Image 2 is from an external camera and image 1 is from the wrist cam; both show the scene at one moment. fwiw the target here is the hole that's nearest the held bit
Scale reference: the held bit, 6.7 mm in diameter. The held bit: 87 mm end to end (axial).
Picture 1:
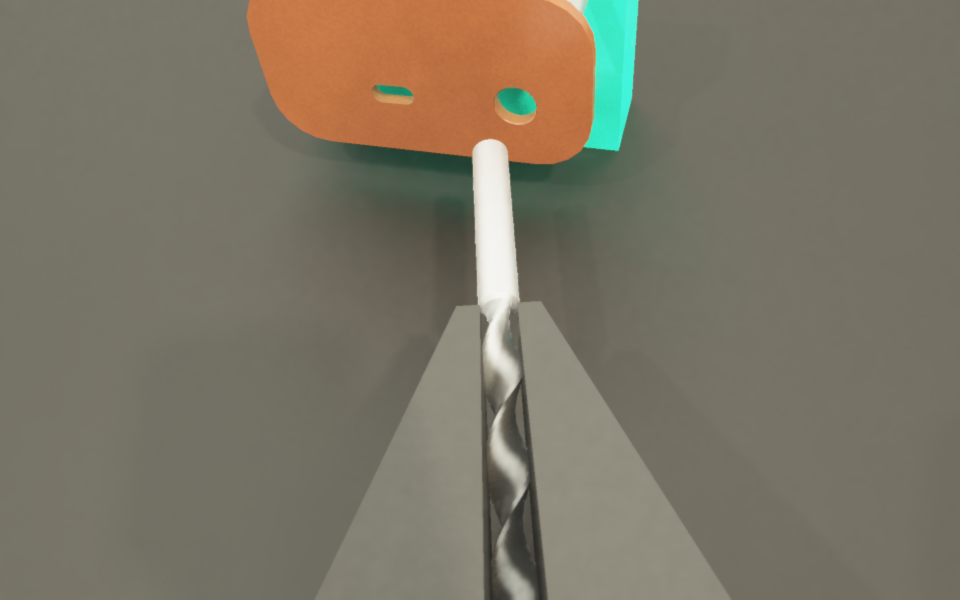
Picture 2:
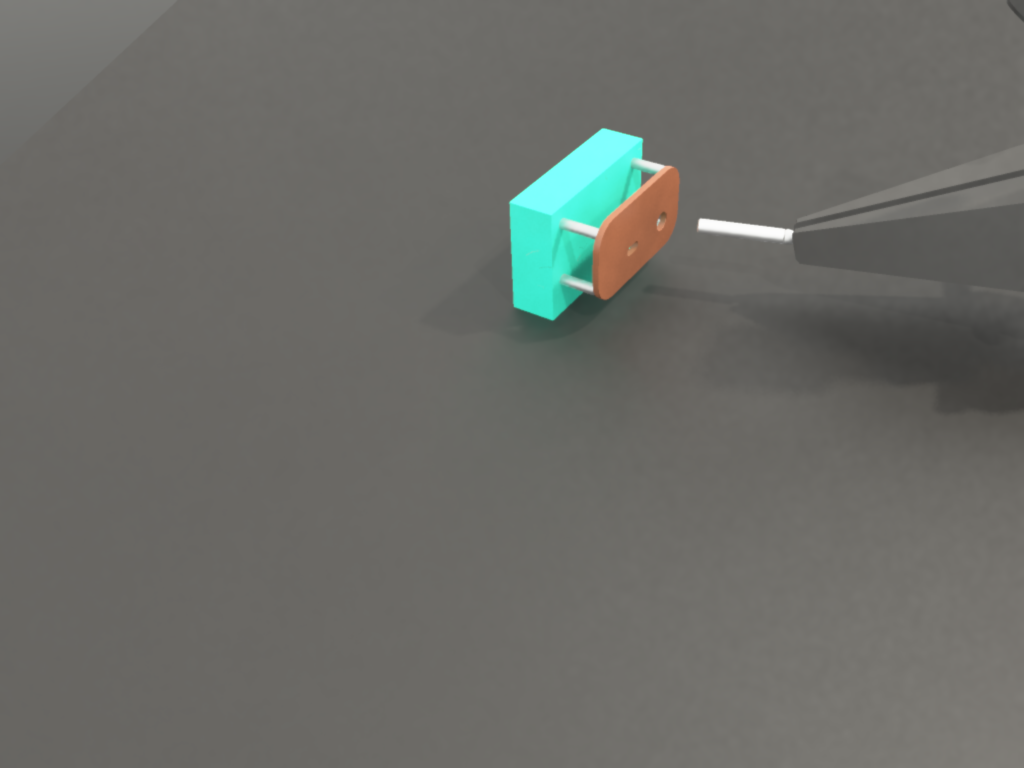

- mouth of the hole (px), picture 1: (515, 106)
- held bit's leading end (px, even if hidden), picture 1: (489, 151)
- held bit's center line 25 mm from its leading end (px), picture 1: (495, 245)
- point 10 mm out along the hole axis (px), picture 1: (503, 136)
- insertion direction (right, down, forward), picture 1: [0.27, -0.76, 0.60]
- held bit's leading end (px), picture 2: (698, 225)
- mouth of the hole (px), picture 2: (661, 221)
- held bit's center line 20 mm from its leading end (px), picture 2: (742, 231)
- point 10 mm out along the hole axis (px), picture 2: (681, 226)
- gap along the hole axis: 19 mm
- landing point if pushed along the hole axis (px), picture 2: (661, 215)
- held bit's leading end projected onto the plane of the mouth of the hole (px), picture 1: (513, 93)

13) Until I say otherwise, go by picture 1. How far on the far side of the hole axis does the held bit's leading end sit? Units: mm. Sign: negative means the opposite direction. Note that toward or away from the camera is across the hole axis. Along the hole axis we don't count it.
-3

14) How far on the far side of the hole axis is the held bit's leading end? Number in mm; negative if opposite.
-3

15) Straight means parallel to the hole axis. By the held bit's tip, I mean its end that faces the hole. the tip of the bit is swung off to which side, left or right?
left

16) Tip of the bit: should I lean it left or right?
Right.

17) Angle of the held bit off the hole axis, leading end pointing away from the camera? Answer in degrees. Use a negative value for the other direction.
6
